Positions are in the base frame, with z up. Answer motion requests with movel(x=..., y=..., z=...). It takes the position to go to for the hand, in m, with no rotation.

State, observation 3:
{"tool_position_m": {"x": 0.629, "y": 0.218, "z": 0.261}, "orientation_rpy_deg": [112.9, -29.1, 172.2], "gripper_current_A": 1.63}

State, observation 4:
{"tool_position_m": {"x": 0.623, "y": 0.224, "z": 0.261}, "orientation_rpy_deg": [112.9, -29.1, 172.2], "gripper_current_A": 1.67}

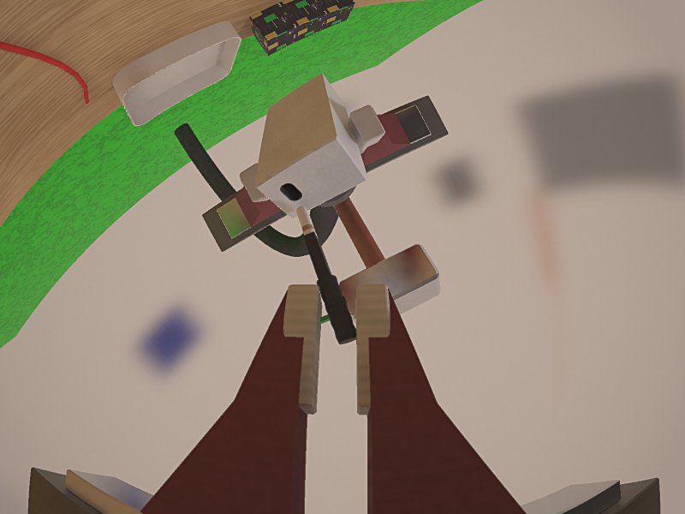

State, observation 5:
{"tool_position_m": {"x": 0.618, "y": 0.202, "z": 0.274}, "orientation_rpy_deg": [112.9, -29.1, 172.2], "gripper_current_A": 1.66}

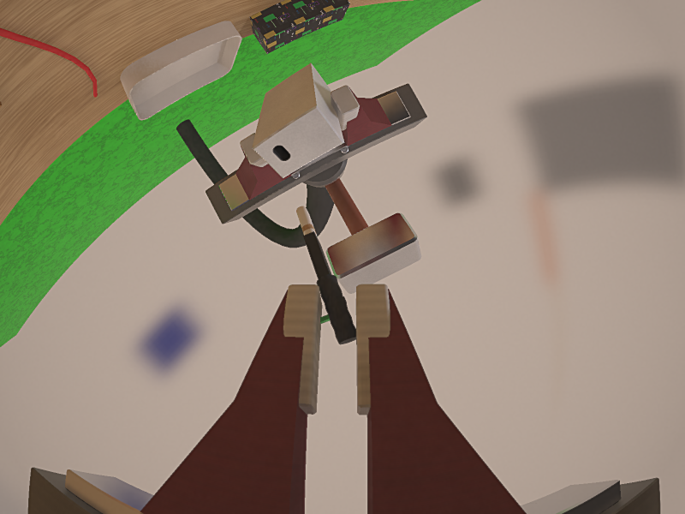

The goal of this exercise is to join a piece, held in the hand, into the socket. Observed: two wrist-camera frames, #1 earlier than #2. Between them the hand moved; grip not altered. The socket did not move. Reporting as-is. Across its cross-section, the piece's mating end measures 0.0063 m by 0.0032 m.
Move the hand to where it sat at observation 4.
movel(x=0.623, y=0.224, z=0.261)
